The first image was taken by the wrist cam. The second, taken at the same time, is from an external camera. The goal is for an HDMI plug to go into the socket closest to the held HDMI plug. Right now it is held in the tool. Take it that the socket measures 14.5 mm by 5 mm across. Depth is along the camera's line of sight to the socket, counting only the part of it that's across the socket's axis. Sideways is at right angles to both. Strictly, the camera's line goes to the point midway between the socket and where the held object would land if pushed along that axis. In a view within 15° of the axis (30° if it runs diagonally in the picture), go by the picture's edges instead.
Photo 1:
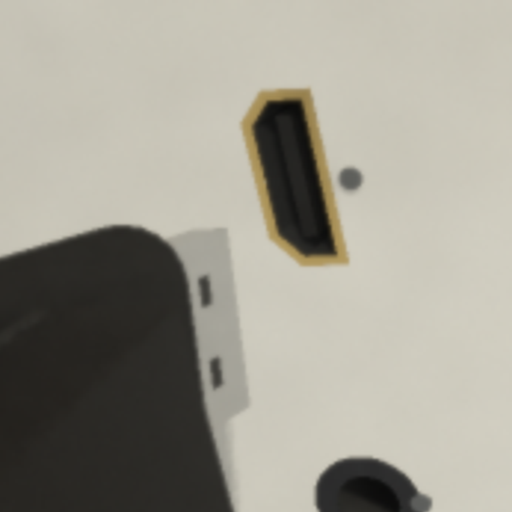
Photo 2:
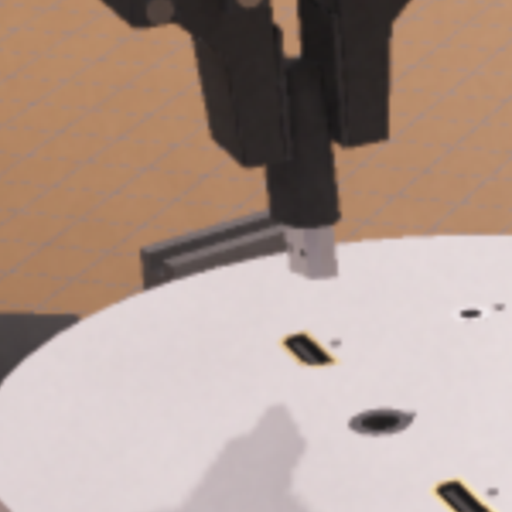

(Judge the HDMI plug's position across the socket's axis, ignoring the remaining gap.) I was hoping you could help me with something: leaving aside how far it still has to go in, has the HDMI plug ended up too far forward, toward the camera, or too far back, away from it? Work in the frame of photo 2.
forward

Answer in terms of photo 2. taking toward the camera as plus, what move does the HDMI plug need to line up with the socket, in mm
-5.1 mm

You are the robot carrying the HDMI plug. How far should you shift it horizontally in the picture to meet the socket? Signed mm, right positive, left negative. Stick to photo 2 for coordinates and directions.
-1.9 mm

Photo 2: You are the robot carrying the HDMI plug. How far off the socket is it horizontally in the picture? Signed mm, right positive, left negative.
+1.9 mm

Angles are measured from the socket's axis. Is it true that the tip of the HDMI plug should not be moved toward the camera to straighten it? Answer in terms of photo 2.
Yes

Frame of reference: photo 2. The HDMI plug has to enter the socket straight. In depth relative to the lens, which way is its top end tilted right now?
Away from the lens

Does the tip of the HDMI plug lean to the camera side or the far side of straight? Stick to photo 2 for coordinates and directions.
It leans to the camera side, by 11°.

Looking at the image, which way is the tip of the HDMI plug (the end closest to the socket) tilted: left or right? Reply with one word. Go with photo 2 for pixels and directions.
right
